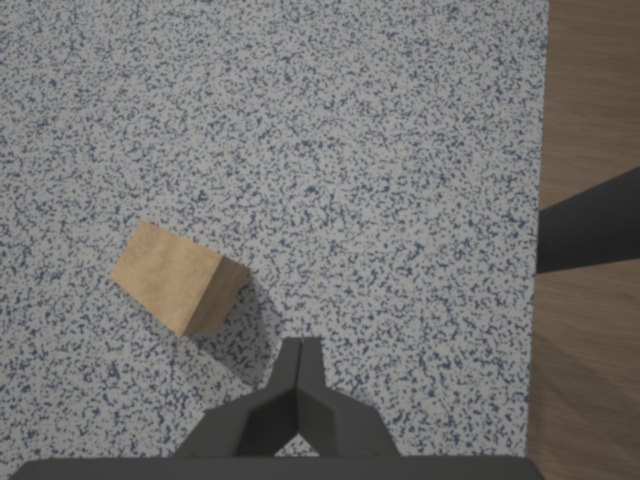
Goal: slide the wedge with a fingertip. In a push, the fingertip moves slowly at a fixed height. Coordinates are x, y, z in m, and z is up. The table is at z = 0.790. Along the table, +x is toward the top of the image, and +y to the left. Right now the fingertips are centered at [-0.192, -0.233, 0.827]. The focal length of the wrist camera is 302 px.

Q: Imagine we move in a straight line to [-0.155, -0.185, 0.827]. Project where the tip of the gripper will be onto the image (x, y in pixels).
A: [187, 261]

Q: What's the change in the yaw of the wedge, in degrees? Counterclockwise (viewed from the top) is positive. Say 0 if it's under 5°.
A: 23
